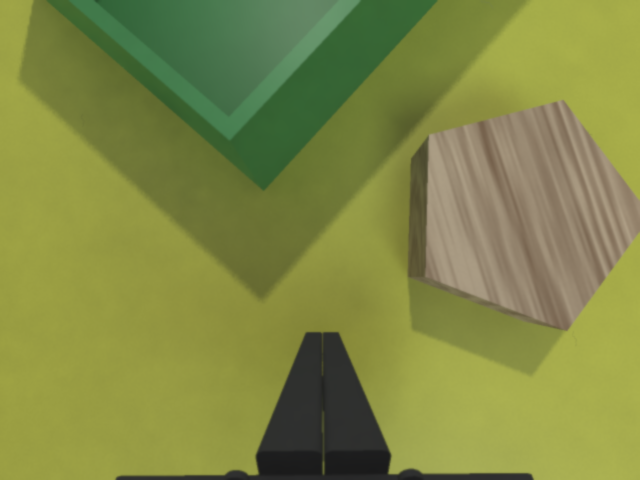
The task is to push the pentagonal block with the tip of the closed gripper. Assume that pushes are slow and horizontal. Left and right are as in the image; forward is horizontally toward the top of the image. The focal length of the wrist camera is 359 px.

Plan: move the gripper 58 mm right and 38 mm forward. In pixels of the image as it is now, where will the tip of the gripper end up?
[489, 225]

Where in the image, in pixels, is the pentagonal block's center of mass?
[507, 215]

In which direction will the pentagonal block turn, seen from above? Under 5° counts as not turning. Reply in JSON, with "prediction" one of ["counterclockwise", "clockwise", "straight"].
{"prediction": "straight"}

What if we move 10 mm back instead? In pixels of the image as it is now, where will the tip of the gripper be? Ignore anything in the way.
[322, 365]

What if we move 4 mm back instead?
[322, 347]
